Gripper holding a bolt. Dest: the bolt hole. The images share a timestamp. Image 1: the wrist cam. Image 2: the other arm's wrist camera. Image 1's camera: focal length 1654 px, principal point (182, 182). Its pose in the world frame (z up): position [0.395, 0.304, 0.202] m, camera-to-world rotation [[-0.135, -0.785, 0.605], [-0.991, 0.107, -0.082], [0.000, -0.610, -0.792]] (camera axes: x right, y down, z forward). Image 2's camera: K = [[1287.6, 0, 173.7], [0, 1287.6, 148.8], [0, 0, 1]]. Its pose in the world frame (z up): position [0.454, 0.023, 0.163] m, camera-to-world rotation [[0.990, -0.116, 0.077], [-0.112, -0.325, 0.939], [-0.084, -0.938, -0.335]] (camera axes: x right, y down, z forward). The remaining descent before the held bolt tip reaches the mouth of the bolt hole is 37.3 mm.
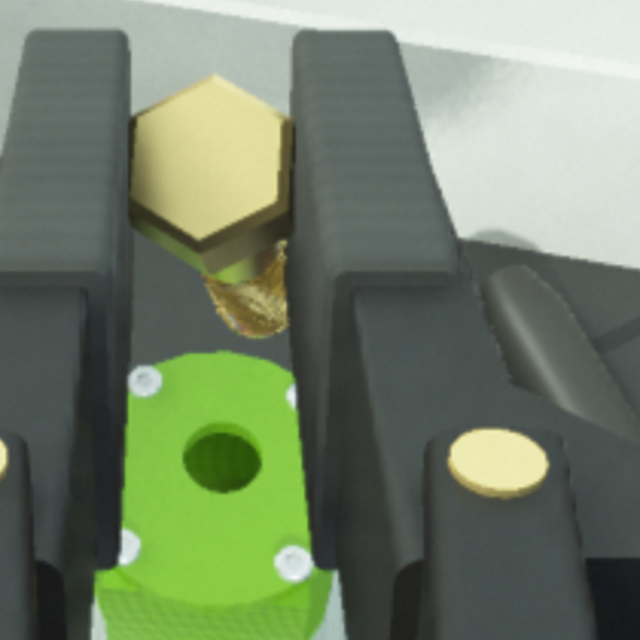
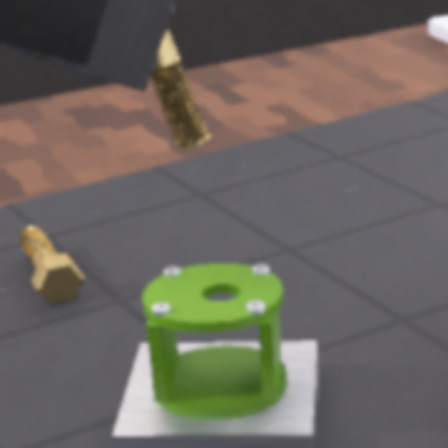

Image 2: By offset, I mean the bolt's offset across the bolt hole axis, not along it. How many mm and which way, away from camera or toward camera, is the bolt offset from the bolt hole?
2.6 mm toward the camera.
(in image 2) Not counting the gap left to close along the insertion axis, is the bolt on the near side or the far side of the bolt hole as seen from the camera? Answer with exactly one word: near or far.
near
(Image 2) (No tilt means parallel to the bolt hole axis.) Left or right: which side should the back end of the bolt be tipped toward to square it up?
Right
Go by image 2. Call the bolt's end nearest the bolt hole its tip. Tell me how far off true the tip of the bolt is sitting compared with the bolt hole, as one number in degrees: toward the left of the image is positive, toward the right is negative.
-17.0°
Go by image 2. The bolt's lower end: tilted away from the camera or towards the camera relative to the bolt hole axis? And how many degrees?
9.4° towards
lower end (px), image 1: (258, 299)
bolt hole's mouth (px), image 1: (222, 457)
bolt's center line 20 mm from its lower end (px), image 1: (233, 233)
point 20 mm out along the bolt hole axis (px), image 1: (226, 365)
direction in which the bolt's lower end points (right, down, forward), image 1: [0.15, 0.34, 0.93]
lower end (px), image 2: (194, 143)
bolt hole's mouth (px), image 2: (221, 292)
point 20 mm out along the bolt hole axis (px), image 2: (214, 211)
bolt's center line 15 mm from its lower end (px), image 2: (168, 79)
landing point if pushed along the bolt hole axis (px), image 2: (207, 298)
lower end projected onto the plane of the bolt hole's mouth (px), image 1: (246, 482)
